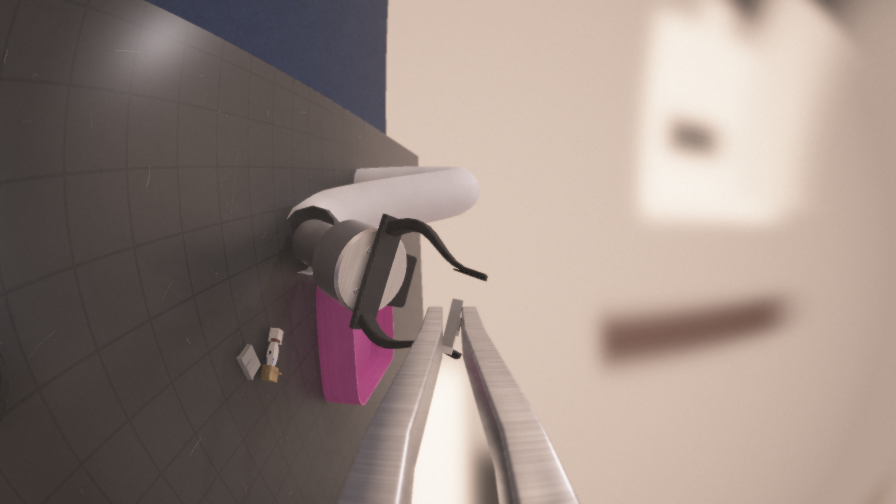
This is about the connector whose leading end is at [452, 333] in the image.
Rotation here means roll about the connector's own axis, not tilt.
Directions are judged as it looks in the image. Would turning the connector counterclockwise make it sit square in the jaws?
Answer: Yes

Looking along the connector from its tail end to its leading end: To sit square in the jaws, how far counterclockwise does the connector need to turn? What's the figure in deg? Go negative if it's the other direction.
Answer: +13.3

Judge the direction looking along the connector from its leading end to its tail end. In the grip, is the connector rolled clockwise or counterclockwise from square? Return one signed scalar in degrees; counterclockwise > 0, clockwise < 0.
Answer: +13.3
